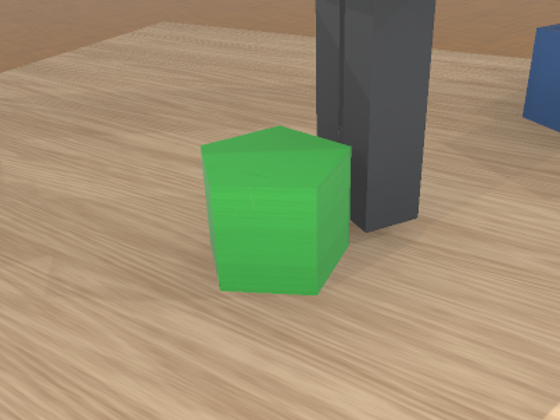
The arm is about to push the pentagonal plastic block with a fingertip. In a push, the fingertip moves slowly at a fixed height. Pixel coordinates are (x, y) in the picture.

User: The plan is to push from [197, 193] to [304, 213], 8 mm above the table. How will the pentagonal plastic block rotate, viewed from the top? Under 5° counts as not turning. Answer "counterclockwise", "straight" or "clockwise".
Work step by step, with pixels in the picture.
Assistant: In the picture, it goes mostly right.
The center of mass is at [273, 208]. Projected to the push's height, it's at [274, 232].
The push's line passes above the center of mass.
Pushing right, above the center of mass, turns it clockwise.
Answer: clockwise
